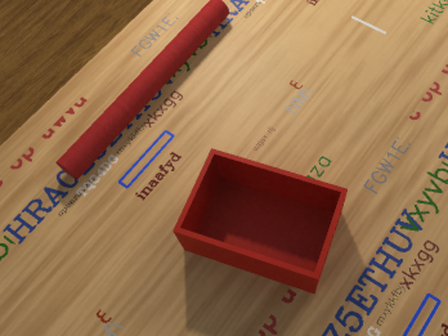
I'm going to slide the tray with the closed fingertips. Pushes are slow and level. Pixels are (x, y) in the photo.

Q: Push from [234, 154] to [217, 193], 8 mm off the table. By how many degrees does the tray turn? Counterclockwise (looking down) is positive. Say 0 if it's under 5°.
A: 22

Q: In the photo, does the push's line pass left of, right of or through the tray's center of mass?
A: Left of it

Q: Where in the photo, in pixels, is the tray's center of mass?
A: [263, 223]

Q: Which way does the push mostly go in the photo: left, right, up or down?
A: down
